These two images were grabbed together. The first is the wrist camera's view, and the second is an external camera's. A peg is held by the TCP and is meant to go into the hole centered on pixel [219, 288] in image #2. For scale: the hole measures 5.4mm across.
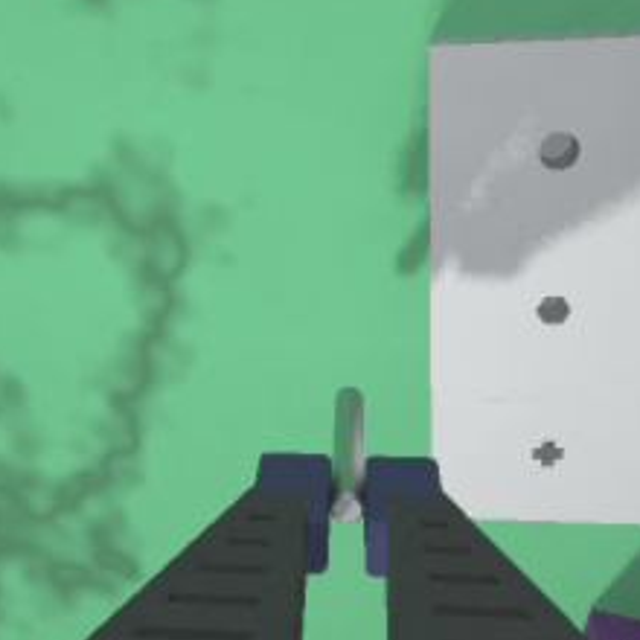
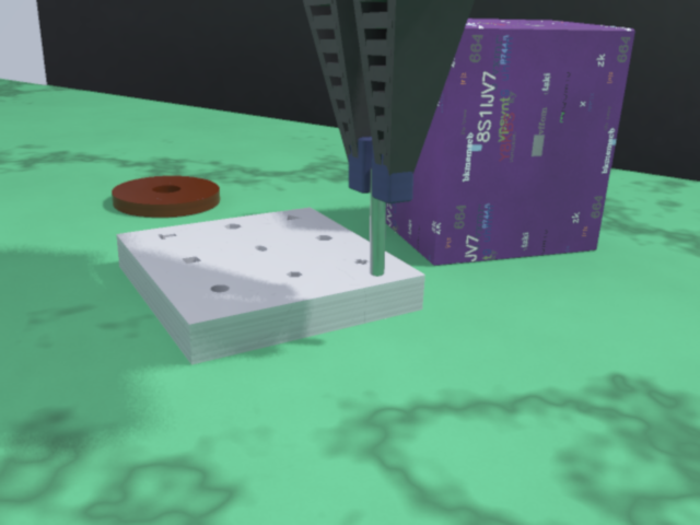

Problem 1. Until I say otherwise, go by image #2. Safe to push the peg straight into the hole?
No. Swing the peg's rear end 4° toward the viewer, pivoting on its tip. Move the peg 43.5 mm to the left and 11.2 mm away from the viewer. Then slide it straight in.
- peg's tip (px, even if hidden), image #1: (349, 398)
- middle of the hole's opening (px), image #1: (559, 151)
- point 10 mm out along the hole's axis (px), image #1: (568, 167)
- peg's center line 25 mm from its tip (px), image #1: (347, 490)
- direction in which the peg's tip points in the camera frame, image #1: [0.08, -0.33, 0.94]
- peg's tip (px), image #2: (376, 274)
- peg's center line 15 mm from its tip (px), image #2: (377, 220)
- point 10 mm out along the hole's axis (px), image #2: (218, 255)
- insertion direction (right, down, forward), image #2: [-0.03, 0.93, 0.37]
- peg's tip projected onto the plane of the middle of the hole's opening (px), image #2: (375, 305)
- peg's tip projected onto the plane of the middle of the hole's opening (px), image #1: (354, 371)
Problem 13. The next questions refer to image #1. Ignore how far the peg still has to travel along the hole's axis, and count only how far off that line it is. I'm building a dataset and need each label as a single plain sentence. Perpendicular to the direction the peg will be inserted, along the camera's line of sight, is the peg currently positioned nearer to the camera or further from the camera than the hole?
It is positioned further from the camera.
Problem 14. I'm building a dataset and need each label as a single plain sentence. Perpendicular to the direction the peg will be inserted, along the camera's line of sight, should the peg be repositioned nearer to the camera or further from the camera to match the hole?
It should be repositioned nearer to the camera.
